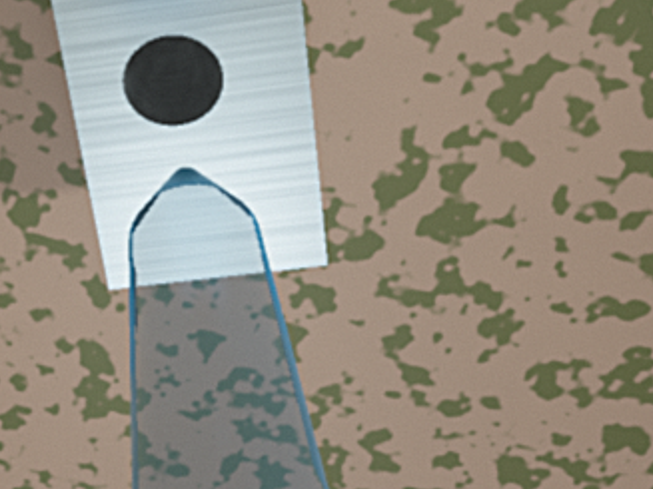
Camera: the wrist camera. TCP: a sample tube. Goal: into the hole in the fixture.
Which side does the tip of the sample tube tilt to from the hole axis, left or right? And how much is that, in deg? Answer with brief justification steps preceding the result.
Tip at [186, 179]
50 mm back along its center line: [218, 420]
If it were straight, that would be at [218, 420]
The difference has a component of 0.0 px right
At about 9.19 px/mm, that's 0.0 / 9.19 = 0.0 mm
Its back end leans asin(0.0 / 50) = 0° that way
Answer: 0°

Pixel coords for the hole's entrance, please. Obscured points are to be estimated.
[172, 81]

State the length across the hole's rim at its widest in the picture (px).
102

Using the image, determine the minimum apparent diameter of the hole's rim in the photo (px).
91

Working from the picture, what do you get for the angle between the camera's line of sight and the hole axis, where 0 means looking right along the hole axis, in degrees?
25

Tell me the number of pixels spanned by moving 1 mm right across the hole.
4.9

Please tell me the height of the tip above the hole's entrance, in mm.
37.4

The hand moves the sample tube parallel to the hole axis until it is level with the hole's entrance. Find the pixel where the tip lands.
[172, 81]
